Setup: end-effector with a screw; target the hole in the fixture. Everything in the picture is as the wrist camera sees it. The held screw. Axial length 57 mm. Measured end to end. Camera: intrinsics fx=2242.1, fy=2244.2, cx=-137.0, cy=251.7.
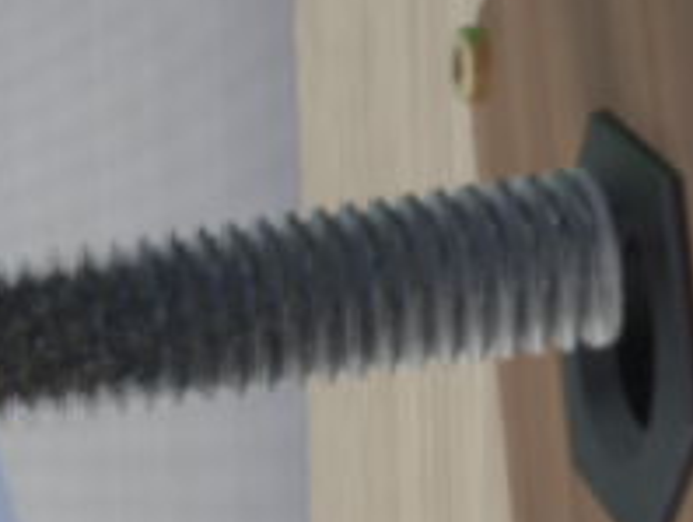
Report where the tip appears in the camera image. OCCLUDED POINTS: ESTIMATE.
[596, 254]

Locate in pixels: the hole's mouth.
[612, 333]

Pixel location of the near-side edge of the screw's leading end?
[621, 251]

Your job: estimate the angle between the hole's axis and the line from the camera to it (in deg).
73 deg

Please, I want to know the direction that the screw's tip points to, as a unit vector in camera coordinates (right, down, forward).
[0.99, -0.15, -0.05]

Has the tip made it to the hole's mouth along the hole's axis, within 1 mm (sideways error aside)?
Yes

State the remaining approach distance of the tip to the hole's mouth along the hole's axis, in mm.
0.7 mm

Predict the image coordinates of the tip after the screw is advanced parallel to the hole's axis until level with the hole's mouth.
[607, 253]

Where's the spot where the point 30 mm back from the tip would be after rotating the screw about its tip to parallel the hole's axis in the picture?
[129, 278]

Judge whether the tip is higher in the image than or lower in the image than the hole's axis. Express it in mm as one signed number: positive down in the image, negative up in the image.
-5.1

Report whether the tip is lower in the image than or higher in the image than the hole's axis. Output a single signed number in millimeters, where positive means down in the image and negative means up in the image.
-5.1

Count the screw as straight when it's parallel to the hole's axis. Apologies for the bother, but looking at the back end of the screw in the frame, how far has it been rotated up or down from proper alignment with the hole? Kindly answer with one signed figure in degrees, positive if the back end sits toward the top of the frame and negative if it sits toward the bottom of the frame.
-6°

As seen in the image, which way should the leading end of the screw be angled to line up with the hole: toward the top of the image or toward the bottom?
bottom

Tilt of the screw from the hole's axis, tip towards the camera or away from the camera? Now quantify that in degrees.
Towards, 2 deg

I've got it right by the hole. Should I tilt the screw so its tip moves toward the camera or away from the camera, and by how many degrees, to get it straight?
Tip away from the camera, 2°

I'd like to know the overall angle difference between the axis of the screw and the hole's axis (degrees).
6 deg
